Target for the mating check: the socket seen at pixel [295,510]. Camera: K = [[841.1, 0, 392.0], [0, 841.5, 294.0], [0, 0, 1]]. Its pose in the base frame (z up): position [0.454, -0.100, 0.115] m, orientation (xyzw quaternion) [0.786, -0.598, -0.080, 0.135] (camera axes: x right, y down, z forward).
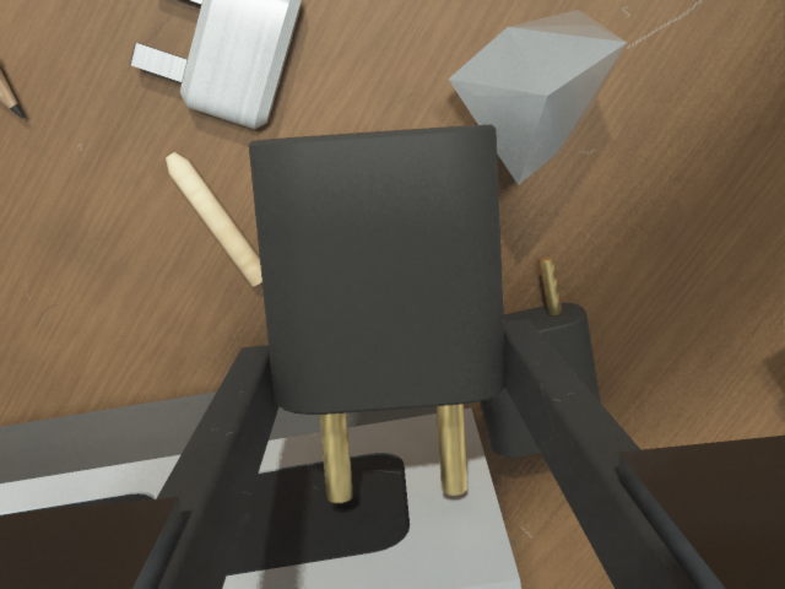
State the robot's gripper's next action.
Tilt the held workpiece's back end 6 degrees left and 6 degrees closer to the camera, pivoting on its leading end. Move the held workpiece 0.0174 m left and 0.0075 m farther from the camera. Then slide it straight in.
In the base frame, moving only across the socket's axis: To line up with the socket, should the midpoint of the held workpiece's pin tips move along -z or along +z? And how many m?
0.0053 m -z
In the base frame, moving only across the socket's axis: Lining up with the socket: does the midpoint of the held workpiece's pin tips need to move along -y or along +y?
+y
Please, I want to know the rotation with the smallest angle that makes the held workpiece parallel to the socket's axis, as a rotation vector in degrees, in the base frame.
[3, -6, 6]
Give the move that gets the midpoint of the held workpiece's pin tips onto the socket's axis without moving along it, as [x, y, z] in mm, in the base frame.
[-7.7, 16.5, -5.3]
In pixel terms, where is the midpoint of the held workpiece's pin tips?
[397, 495]
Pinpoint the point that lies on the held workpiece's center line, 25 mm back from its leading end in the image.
[387, 349]
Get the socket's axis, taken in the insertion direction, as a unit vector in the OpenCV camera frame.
[0.16, 0.94, 0.31]
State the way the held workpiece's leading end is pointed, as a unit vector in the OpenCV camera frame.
[0.07, 0.98, 0.20]
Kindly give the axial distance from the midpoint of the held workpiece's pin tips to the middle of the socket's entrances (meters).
0.0029
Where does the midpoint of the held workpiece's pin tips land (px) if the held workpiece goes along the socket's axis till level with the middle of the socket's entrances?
[400, 510]
